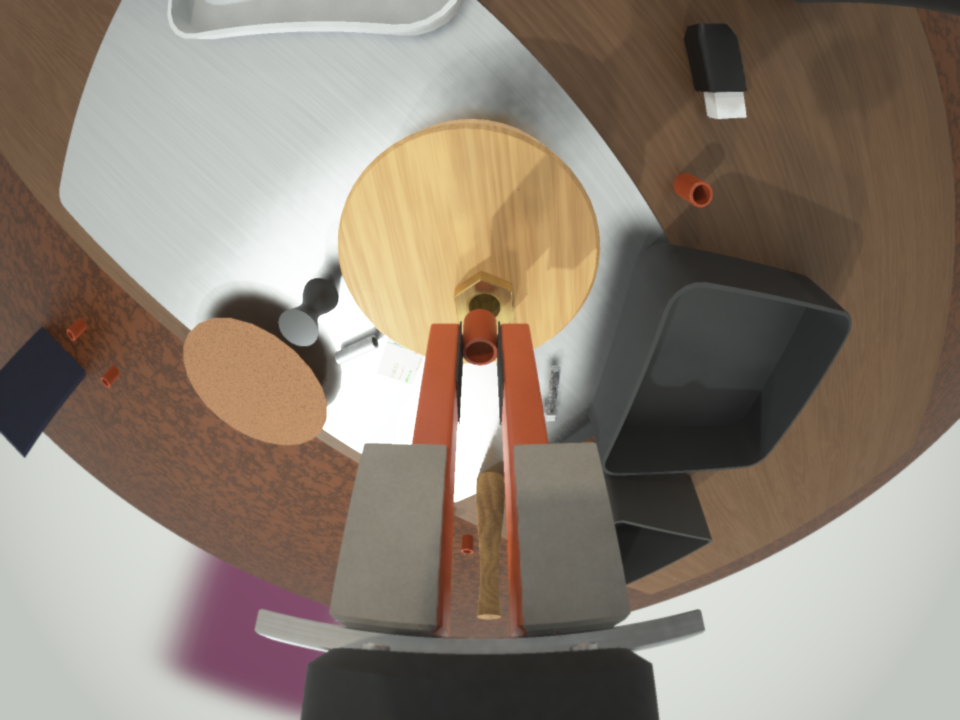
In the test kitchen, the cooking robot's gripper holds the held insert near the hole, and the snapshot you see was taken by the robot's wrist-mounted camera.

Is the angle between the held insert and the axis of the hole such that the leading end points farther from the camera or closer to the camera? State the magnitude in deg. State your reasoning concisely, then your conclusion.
Leading end at (479, 323)
10 mm back along its center line: (479, 338)
If it were straight, that would be at (479, 338)
The difference has a component of 0.7 px farther from the camera
At about 2.25 px/mm, that's 0.7 / 2.25 = 0.3 mm
Its back end leans asin(0.3 / 10) = 2° that way, so its leading end points closer to the camera
Answer: closer, 2°
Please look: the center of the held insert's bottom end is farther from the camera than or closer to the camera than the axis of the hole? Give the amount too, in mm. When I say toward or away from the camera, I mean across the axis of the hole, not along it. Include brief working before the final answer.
Leading end at (479, 323), hole at (484, 308)
Gap along the axis ≈ 8.5 mm
Pushed straight in, it lands at (480, 311)
Its miss has a component of 2.6 px farther from the camera
Scale that way ≈ 2.13 px/mm
Offset = 2.6 / 2.13 = 1.2 mm
Answer: farther, 1.2 mm
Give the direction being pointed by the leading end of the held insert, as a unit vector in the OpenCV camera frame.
[0.00, -0.65, 0.76]
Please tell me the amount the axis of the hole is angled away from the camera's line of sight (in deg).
31°
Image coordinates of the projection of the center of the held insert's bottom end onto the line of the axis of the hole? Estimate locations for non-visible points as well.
(484, 320)
